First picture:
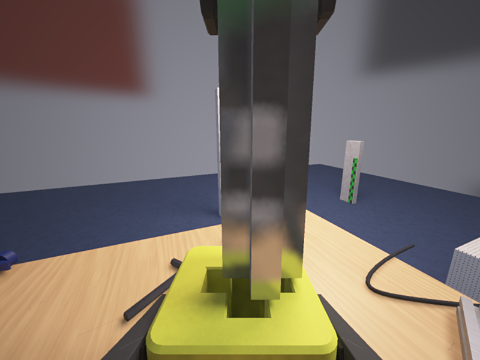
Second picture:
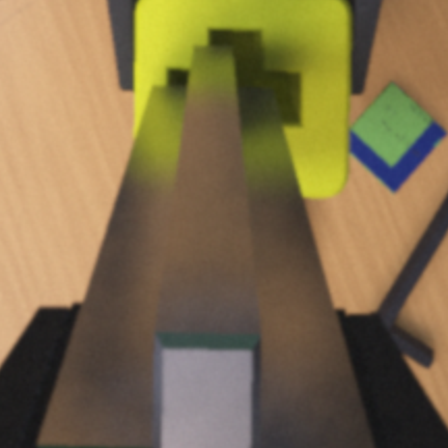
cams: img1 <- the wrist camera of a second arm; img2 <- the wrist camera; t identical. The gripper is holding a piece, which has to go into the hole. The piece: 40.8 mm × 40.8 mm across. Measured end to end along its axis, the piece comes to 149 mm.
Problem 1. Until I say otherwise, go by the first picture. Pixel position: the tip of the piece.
[260, 271]

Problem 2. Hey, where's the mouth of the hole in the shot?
[246, 278]

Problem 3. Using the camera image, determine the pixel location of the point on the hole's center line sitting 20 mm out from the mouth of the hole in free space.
[246, 244]

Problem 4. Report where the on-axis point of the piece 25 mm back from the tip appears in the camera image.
[261, 228]

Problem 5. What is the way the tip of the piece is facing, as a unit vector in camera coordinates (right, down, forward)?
[0.00, 0.99, 0.17]

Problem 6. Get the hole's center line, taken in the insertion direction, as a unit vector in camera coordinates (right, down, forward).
[0.00, 0.99, 0.17]

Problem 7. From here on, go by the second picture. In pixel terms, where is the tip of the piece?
[211, 104]

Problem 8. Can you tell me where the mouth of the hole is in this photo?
[235, 96]

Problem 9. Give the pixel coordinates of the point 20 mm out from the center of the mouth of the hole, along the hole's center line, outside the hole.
[237, 116]

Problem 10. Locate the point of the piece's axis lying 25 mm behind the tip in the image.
[211, 131]

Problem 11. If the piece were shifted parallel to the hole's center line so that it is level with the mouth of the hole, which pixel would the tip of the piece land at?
[211, 102]

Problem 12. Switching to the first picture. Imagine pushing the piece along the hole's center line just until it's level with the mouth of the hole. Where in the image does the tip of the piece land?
[260, 276]

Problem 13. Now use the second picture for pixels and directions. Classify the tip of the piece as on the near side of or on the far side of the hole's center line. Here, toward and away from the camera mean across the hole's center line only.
far side

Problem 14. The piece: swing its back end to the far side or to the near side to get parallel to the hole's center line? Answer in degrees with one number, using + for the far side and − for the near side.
0

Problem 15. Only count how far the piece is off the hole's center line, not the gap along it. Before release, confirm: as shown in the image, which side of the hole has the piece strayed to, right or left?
Left

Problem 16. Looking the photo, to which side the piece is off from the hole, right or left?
Left

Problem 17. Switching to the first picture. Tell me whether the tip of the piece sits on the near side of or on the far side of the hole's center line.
far side
